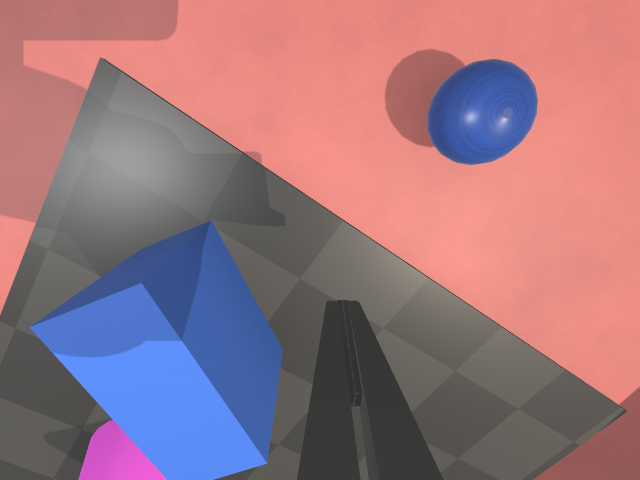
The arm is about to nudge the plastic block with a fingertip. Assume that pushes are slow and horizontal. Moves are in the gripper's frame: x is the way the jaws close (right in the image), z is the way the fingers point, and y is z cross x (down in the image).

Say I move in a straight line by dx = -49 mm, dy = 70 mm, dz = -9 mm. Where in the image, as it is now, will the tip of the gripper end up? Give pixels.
(219, 451)

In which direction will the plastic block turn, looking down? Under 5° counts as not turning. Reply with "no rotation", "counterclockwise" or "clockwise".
clockwise

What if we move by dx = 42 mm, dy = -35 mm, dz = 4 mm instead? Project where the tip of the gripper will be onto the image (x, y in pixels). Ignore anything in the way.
(486, 204)

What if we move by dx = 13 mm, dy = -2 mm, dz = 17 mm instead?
(372, 272)

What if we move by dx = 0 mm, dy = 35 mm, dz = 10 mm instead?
(336, 355)
